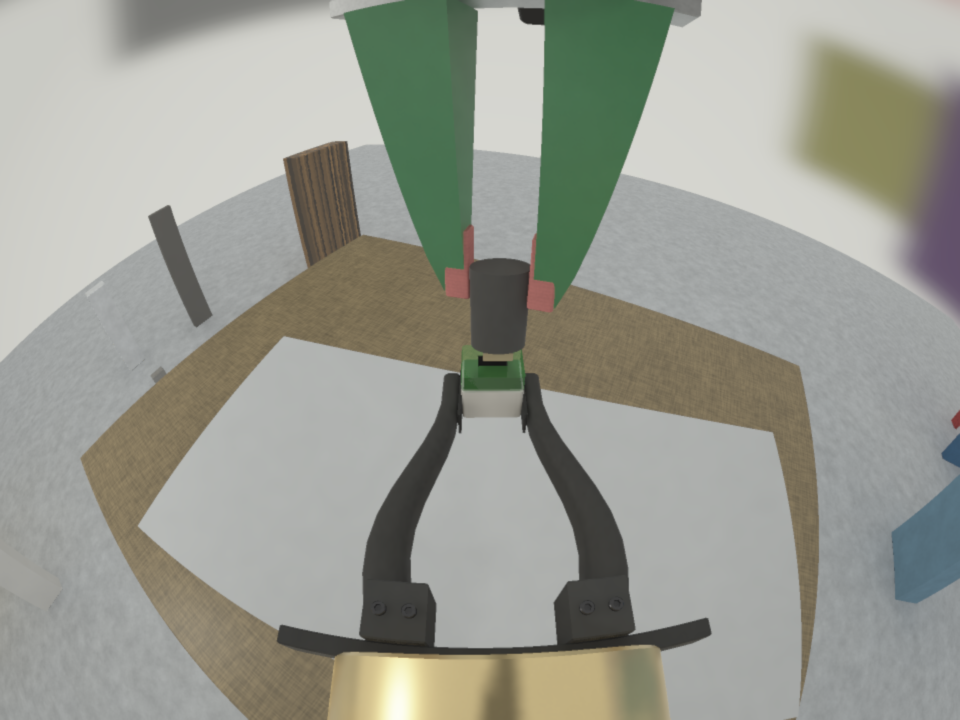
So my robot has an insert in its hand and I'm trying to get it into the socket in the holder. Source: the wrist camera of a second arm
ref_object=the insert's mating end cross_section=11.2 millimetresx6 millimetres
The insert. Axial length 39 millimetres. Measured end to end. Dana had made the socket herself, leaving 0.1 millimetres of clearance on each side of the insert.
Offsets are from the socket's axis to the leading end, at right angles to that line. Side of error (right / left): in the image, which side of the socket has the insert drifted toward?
Right

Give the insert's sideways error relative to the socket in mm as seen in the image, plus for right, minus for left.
+1.9 mm

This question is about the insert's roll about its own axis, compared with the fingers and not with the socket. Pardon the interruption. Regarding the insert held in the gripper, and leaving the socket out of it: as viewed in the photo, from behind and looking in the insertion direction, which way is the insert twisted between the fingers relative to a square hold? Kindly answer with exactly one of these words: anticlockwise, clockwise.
anticlockwise

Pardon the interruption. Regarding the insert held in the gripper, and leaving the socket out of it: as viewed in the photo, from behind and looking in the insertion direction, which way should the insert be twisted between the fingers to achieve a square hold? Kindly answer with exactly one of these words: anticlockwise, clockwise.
clockwise

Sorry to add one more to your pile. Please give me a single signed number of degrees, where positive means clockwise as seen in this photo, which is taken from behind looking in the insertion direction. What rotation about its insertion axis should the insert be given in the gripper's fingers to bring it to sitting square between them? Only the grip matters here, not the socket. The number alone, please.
16.4
